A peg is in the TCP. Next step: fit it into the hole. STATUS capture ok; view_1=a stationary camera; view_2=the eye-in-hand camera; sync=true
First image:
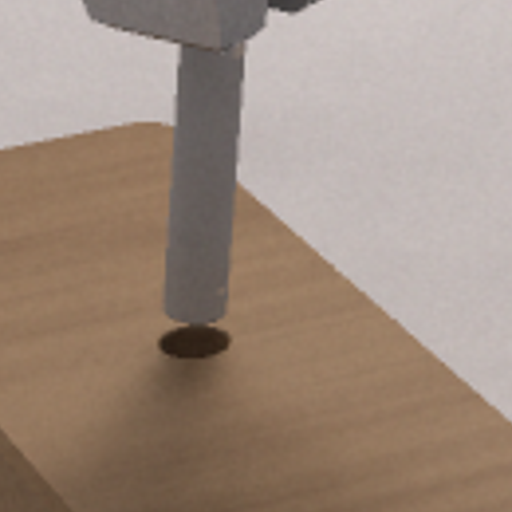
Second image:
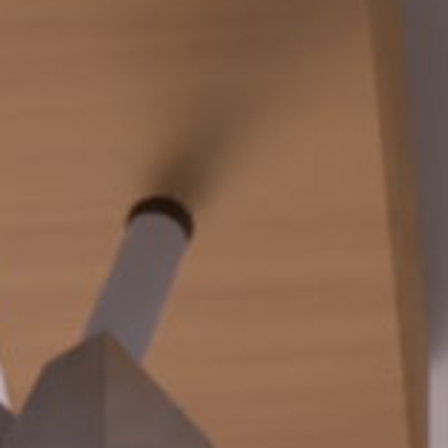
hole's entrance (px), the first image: (194,341)
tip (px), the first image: (194,314)
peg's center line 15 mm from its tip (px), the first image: (207,127)
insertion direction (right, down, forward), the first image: [0.00, 0.88, 0.48]
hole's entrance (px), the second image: (160,225)
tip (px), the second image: (157,237)
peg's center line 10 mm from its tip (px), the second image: (126,312)
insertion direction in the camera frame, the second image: [0.05, -0.62, 0.79]
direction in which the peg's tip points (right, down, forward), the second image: [0.18, -0.65, 0.73]
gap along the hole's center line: 2.6 mm
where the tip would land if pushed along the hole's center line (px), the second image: (160,219)
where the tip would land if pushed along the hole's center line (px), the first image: (195,344)
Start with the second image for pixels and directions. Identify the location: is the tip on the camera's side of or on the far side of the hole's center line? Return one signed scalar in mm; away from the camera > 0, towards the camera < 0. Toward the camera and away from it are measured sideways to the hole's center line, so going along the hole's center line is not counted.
-0.6
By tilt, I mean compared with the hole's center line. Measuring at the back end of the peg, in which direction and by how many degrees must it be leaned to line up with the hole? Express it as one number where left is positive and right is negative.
-7°
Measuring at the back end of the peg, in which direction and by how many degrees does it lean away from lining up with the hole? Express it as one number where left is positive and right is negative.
+7°
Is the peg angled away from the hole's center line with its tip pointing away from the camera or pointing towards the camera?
towards
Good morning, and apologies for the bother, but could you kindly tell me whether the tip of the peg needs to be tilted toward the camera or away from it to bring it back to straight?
Away
